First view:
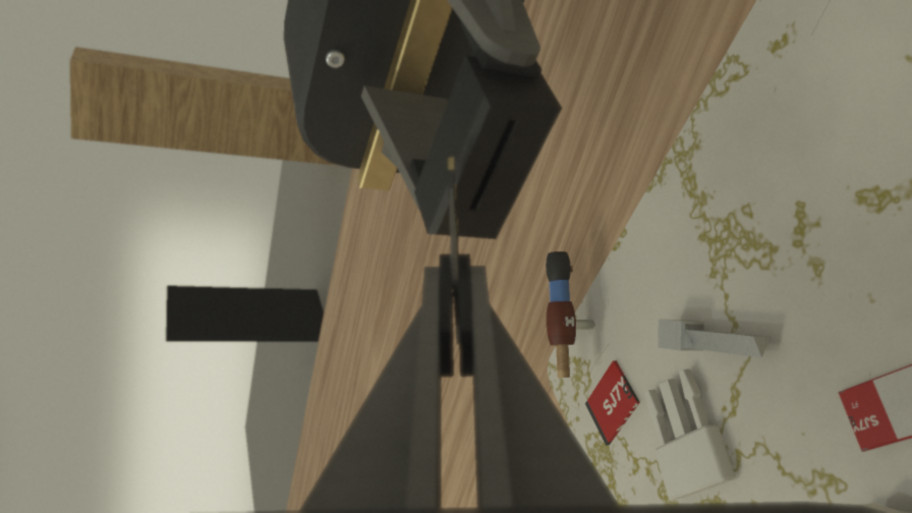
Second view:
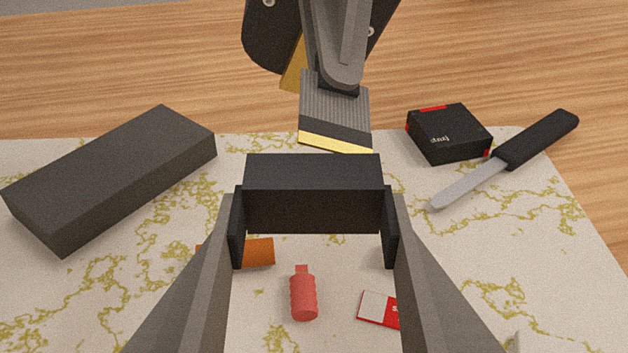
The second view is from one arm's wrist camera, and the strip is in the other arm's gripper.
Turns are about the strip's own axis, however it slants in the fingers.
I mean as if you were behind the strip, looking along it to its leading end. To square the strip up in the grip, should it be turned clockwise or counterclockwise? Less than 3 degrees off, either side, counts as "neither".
neither

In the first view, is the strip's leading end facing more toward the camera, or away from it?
Away
